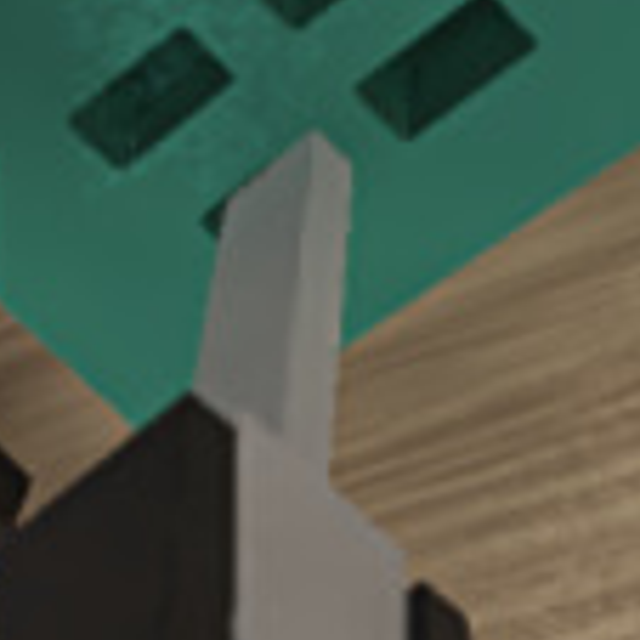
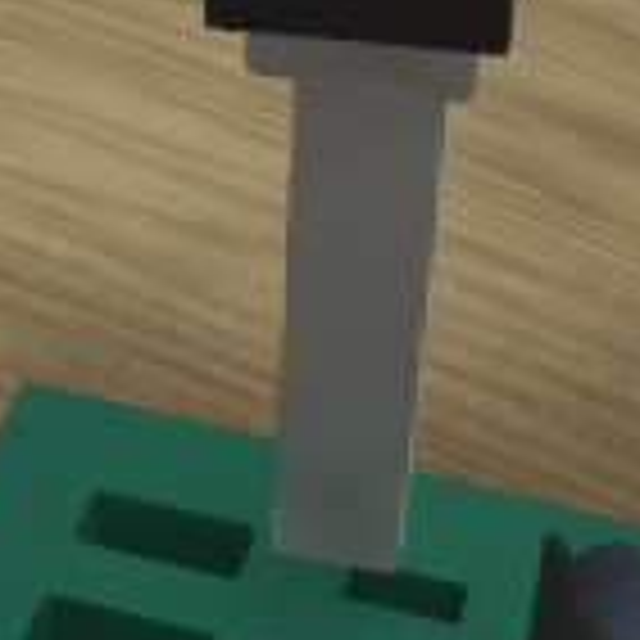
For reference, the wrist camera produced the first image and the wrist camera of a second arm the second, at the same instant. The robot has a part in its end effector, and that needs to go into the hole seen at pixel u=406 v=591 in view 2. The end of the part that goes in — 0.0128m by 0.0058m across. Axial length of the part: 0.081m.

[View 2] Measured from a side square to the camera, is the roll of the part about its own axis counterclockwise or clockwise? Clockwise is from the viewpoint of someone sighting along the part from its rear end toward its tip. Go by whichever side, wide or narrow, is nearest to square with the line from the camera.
Clockwise
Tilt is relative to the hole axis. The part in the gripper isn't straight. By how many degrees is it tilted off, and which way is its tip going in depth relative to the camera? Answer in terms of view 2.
2°, tip toward the camera
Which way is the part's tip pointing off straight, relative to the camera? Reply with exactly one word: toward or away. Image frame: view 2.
toward
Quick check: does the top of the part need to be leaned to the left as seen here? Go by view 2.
No.
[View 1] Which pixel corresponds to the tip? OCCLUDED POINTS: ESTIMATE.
(289, 181)
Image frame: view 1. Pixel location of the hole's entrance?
(258, 205)
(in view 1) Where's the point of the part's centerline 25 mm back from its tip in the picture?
(271, 316)
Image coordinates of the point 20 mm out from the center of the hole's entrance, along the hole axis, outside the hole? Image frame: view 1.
(228, 313)
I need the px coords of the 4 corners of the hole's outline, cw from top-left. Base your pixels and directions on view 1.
(195, 219), (282, 153), (322, 192), (234, 256)
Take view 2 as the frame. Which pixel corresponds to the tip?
(337, 549)
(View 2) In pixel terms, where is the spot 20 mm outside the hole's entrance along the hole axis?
(438, 449)
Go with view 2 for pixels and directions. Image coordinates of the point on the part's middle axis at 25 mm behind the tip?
(354, 349)
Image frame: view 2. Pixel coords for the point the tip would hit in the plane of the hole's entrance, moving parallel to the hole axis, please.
(330, 588)
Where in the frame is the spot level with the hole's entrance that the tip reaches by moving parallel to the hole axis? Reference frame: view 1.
(296, 152)
